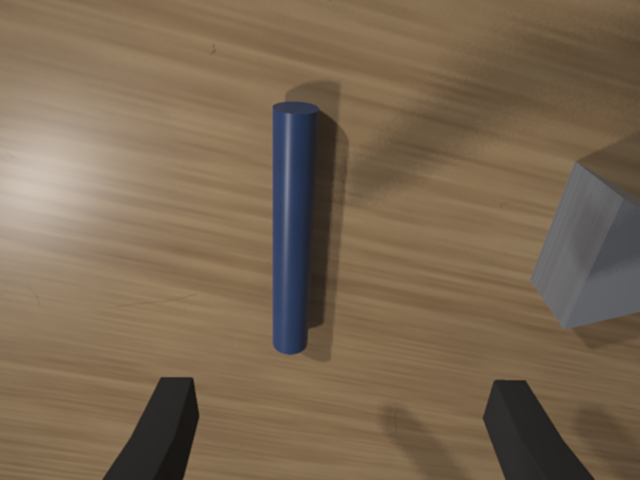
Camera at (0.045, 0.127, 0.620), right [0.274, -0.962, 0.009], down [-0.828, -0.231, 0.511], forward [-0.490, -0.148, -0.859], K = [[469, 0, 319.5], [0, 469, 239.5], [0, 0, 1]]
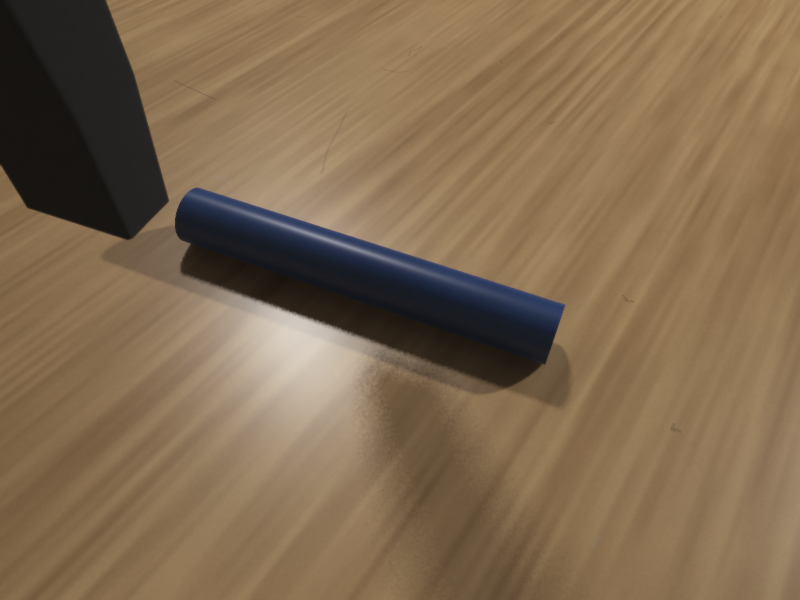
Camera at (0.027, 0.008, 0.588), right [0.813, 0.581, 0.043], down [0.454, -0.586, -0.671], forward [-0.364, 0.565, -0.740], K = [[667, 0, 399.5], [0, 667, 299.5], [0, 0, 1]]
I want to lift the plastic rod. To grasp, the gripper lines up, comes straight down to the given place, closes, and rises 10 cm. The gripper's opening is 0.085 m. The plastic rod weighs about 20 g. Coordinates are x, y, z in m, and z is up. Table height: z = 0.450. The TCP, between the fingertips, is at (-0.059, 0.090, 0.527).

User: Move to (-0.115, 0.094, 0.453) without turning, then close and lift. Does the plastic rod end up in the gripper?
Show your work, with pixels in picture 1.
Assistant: Open fingertips: (203, 350) and (379, 352)
Their height above the table: 0.003 m
Way in: clear.
Between the pads: nothing. They close 0.002 m to the side of it.
Answer: No

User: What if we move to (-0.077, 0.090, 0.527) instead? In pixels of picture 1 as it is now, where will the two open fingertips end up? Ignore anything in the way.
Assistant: (188, 436) and (461, 438)

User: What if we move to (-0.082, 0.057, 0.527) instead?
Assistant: (286, 463) and (545, 465)

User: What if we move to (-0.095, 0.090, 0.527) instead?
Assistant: (180, 471) and (438, 472)

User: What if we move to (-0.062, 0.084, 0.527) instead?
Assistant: (213, 409) and (499, 411)

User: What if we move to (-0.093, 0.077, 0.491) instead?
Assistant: (235, 387) and (448, 389)
